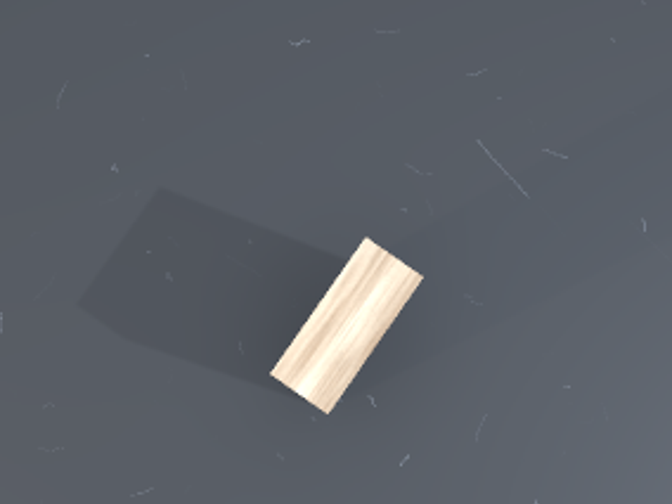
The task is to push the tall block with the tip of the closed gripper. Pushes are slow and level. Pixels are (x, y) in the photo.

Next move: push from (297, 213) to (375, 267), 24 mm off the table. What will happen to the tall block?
It slides, and turns clockwise by about 15° (seen from above).
